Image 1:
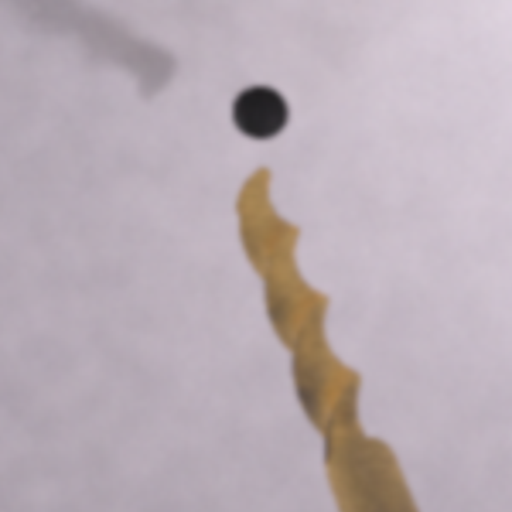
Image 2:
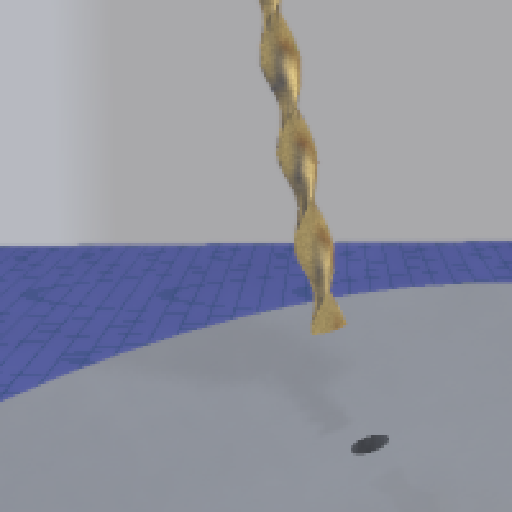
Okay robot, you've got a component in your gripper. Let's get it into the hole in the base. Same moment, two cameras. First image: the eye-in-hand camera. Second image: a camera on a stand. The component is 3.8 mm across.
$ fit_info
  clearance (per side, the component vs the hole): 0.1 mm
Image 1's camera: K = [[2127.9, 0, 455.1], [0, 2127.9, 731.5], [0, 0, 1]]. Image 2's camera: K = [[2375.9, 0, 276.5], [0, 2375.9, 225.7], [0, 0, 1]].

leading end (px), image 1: [253, 191]
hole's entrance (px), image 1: [260, 112]
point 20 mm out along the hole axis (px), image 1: [268, 248]
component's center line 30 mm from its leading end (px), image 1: [341, 417]
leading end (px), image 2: [328, 328]
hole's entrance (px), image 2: [369, 444]
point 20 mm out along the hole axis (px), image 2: [310, 262]
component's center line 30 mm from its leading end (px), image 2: [276, 39]
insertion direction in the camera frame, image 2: [0.30, 0.91, 0.30]
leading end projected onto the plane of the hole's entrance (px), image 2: [365, 442]
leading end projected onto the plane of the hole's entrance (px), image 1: [249, 109]
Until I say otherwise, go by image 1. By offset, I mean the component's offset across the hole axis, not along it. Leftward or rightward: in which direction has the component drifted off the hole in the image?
Leftward
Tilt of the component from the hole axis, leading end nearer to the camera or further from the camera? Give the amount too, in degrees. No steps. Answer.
further, 2.0°
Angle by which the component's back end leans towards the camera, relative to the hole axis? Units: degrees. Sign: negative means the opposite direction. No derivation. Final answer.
2.0
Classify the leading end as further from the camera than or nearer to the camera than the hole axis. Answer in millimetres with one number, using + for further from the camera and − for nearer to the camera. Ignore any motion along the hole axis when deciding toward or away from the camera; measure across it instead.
-0.3
